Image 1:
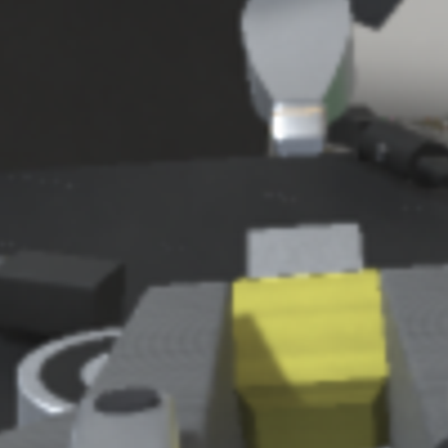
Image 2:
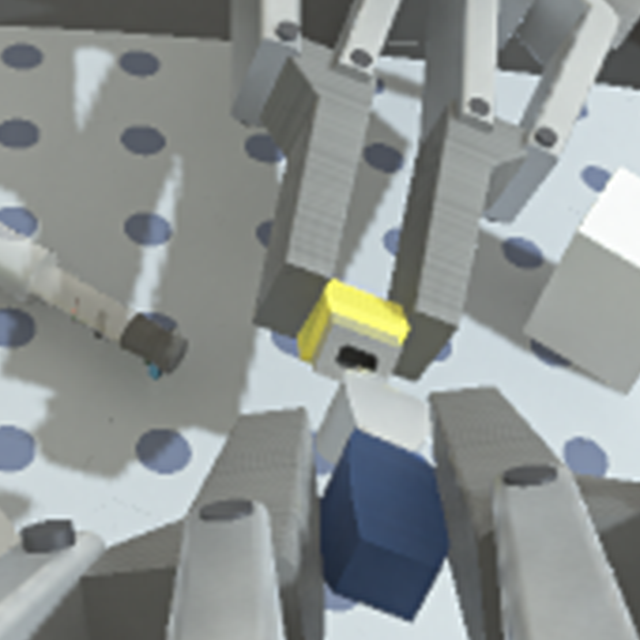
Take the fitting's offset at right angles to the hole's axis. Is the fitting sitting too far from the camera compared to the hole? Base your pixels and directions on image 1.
No
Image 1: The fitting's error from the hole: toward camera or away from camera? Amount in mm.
Toward camera, 2.1 mm.
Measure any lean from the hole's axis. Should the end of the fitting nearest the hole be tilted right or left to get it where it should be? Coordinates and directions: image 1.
right
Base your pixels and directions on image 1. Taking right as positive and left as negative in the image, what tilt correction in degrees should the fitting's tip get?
2°
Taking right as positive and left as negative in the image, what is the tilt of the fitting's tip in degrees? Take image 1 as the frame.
-2°
